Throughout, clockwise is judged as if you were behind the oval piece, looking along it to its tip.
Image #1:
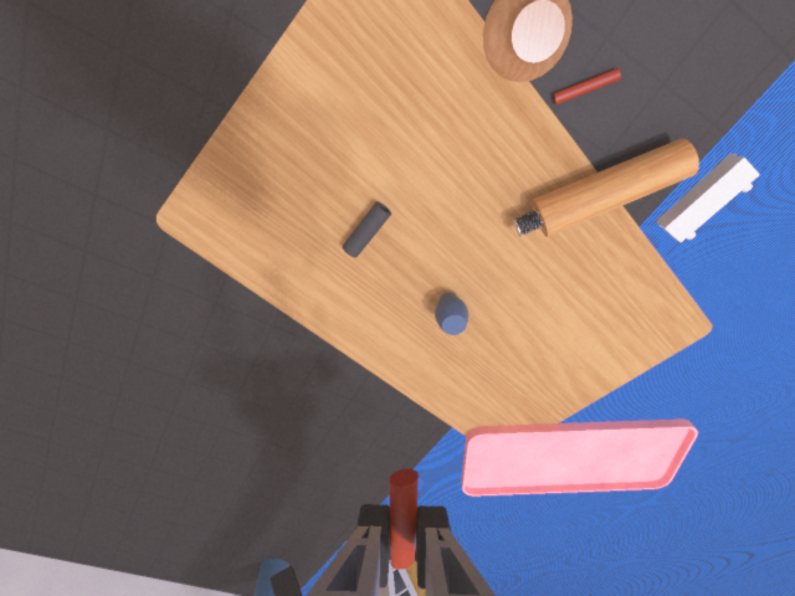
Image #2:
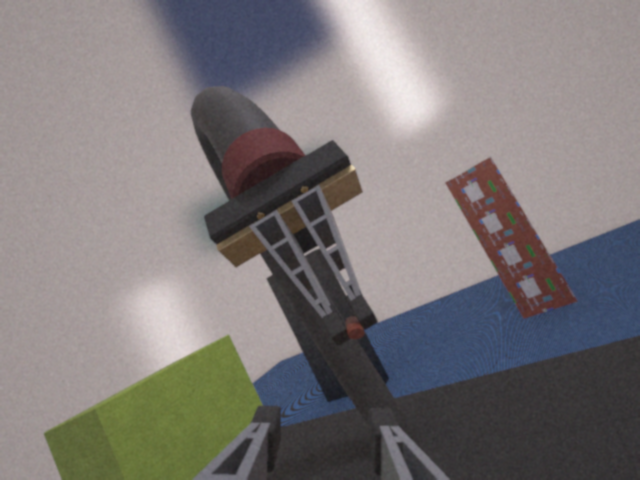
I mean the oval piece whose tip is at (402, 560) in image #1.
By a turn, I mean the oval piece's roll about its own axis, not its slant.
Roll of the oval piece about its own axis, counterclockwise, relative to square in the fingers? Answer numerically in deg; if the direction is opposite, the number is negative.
+17
